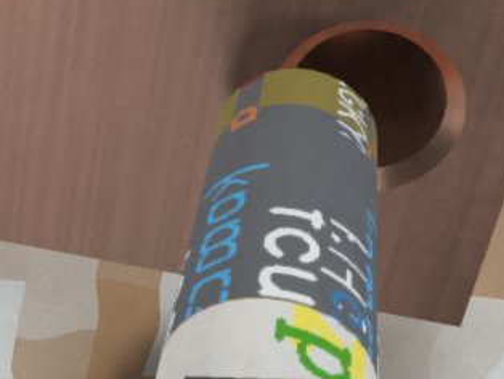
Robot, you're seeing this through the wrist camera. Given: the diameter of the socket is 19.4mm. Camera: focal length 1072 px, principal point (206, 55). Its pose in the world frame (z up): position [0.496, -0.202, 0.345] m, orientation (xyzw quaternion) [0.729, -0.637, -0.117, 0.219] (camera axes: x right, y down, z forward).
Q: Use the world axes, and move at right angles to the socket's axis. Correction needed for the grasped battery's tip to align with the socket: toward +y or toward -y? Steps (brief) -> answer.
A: Move to the right ≈ 8.3 mm, along [0.24, -0.95, 0.19]
Move further from the camera ≈ 0.3 mm, along [-0.97, -0.23, 0.05]
y: 8.3 × -0.95 + 0.3 × -0.23 = -8.0 mm
Answer: -y
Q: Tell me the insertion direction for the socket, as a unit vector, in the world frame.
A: [0.00, -0.20, -0.98]
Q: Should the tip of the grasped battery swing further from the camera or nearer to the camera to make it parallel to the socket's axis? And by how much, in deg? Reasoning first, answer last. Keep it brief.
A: Tip at (296, 136)
30 mm back along its center line: (275, 312)
If it were straight, that would be at (292, 305)
The difference has a component of 6.6 px further from the camera
At about 8.79 px/mm, that's 6.6 / 8.79 = 0.8 mm
Its back end leans asin(0.8 / 30) = 2° that way, so its tip points nearer to the camera
Answer: 2° further
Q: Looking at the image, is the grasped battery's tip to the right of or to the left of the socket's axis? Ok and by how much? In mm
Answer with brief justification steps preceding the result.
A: Tip at (296, 136), socket at (366, 109)
Gap along the axis ≈ 6.6 mm
Pushed straight in, it lands at (297, 108)
Its miss has a component of 69.3 px to the left
Scale that way ≈ 8.36 px/mm
Offset = 69.3 / 8.36 = 8.3 mm
Answer: 8.3 mm left
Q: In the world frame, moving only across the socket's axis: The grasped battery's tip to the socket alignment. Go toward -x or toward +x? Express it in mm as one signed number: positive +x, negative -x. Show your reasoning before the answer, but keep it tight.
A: Move to the right ≈ 8.3 mm, along [0.24, -0.95, 0.19]
Move further from the camera ≈ 0.3 mm, along [-0.97, -0.23, 0.05]
x: 8.3 × 0.24 + 0.3 × -0.97 = 1.7 mm
Answer: 1.7
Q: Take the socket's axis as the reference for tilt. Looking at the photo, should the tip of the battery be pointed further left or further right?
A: It should be pointed further left.
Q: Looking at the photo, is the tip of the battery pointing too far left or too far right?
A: It's pointing too far right.
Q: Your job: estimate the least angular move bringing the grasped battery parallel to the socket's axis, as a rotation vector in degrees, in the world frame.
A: [2, 2, 0]
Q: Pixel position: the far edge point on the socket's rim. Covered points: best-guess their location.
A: (367, 177)
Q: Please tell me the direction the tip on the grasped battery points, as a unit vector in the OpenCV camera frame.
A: [0.14, -0.46, 0.87]
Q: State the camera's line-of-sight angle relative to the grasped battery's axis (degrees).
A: 32
